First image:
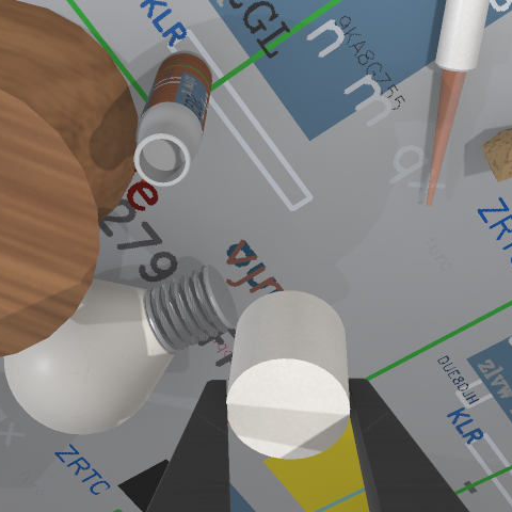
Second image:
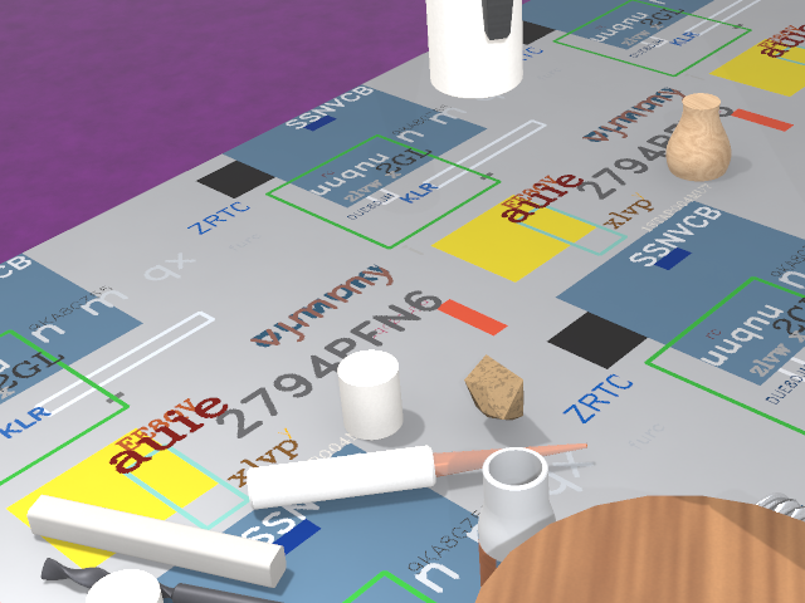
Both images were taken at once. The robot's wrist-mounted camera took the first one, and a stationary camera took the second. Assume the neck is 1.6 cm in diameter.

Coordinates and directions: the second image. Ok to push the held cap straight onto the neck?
No. Tilt the held cap's rear end 2° to the far side, pivoting on its leading end. Move the held cap 5.5 mm right and 33.1 mm to the near side. Then guide it straight on.
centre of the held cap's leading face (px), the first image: (290, 337)
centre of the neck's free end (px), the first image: (162, 160)
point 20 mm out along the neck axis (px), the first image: (154, 188)
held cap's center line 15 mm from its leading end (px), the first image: (288, 381)
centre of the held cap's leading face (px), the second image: (476, 77)
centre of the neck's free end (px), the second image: (515, 467)
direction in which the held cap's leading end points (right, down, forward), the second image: [0.06, 0.80, 0.59]
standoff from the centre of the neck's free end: 87.9 mm
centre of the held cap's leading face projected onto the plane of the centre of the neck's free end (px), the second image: (490, 385)
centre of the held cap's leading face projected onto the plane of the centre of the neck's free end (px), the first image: (282, 168)
